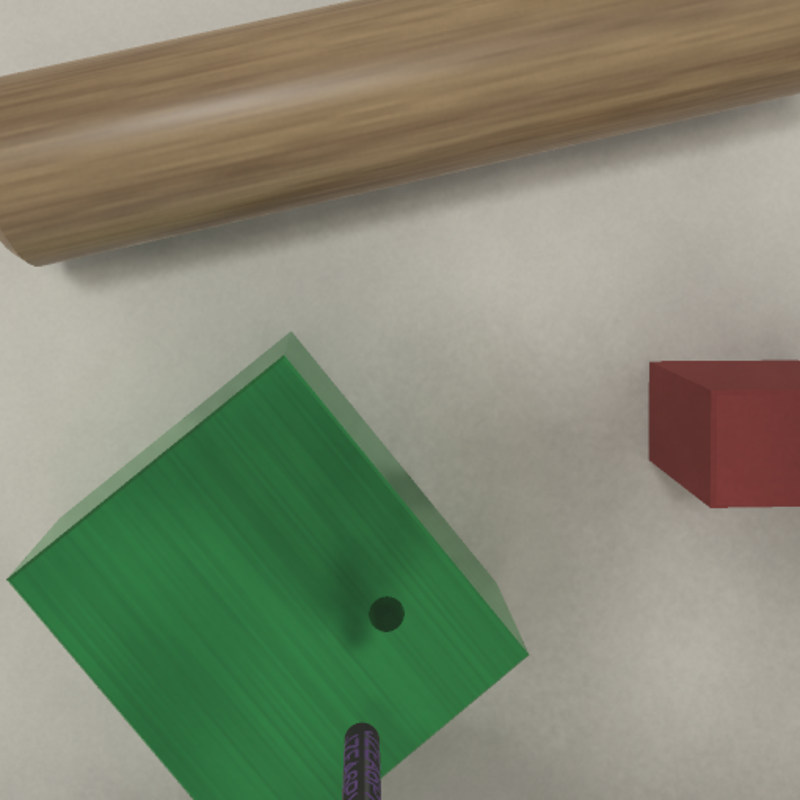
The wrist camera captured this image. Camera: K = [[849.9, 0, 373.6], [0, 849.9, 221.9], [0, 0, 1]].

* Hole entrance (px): [386, 614]
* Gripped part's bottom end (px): [361, 740]
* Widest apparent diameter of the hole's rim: 36 px
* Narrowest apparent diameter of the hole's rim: 35 px
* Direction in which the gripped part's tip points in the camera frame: [-0.01, 0.01, 1.00]
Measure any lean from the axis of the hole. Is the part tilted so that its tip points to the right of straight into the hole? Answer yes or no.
yes
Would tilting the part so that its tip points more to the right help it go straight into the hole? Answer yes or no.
no
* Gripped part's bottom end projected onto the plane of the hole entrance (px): [358, 681]
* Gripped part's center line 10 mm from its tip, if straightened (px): [365, 795]
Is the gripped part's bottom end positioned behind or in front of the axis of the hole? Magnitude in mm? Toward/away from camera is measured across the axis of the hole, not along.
Behind, 8.9 mm
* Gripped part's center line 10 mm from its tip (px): [361, 794]
